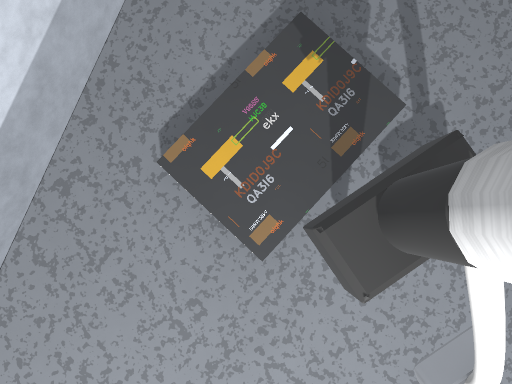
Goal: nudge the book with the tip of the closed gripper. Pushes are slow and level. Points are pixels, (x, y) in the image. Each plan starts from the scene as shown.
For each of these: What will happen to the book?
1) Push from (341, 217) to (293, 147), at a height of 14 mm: It slides along with almost no turn.
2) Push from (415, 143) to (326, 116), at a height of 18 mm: It slides, and turns counterclockwise by about 15° (seen from above).
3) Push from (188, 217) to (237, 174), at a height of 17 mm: It slides along with almost no turn.
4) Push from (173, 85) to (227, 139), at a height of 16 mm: It slides, and turns counterclockwise by about 10° (seen from above).
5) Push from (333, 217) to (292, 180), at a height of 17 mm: It slides, and turns clockwise by about 10° (seen from above).
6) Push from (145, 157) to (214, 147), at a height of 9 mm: It slides, and turns counterclockwise by about 15° (seen from above).
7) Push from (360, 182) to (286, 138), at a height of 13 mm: It slides along with almost no turn.
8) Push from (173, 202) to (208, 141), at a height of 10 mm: It slides, and turns clockwise by about 15° (seen from above).
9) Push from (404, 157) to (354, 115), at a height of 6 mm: It slides, and turns counterclockwise by about 15° (seen from above).
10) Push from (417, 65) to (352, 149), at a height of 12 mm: It slides, and turns clockwise by about 20° (seen from above).
